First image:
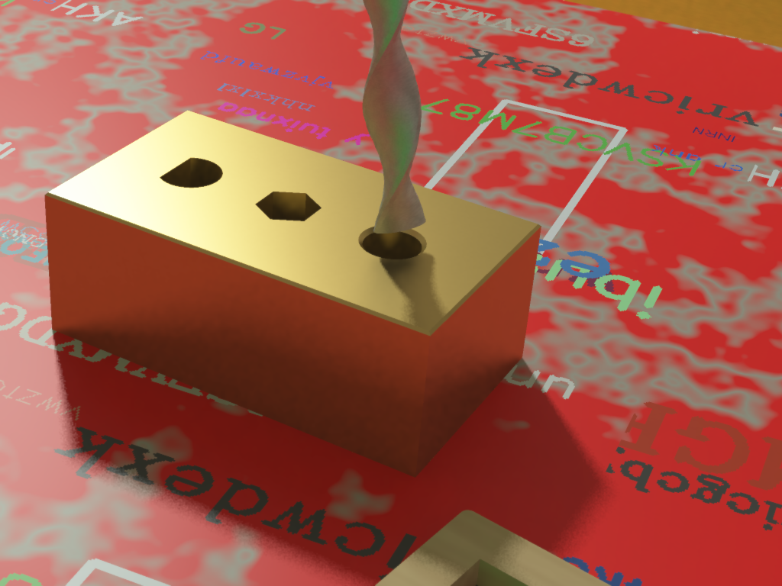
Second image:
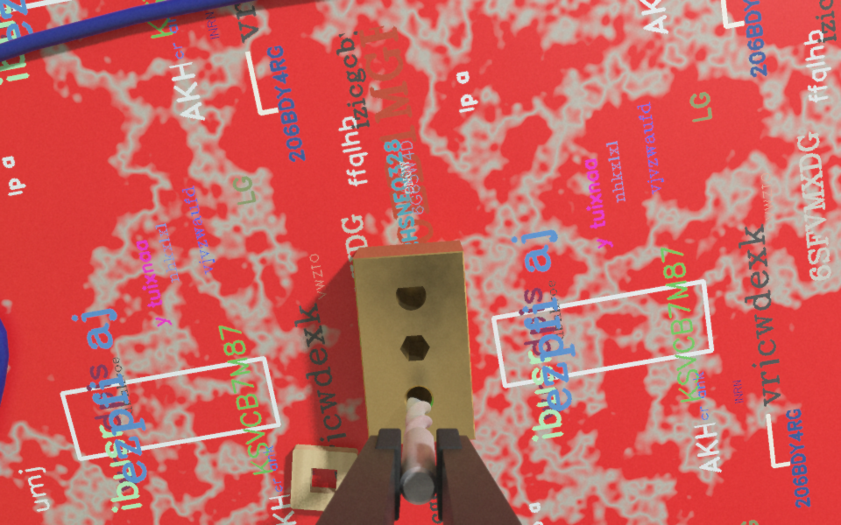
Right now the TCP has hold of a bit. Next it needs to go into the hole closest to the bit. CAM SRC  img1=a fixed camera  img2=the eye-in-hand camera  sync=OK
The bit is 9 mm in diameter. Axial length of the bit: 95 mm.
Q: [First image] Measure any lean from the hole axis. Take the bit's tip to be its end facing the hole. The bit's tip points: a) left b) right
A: b
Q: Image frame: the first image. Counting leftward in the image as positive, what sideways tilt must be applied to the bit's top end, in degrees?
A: -8°
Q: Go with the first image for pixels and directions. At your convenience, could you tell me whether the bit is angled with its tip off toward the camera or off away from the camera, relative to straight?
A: Toward
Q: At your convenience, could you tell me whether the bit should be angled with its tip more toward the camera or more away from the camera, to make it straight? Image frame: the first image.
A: Away
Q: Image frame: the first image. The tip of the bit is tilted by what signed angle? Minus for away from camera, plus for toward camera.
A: +5°
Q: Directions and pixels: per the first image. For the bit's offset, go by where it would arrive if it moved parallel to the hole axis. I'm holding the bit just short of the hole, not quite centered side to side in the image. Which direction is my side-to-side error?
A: Rightward.
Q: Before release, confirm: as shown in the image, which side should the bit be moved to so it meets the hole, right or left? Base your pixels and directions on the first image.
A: Left
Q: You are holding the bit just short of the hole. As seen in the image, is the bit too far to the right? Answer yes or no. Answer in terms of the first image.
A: Yes
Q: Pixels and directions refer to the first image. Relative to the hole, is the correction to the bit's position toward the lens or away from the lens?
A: Away from the lens
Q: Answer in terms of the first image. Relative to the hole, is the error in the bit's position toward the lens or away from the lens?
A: Toward the lens
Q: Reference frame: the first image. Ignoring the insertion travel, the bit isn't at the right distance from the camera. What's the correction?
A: Move it farther from the camera.
